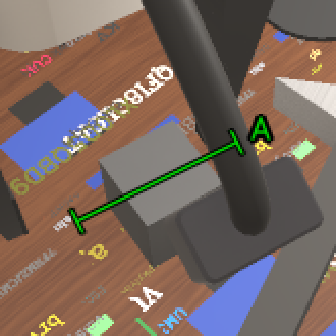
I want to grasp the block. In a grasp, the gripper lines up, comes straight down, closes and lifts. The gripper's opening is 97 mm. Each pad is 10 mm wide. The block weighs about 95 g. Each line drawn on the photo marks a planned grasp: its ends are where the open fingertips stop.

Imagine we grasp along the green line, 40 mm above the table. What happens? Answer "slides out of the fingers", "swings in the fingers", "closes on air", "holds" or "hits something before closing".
holds
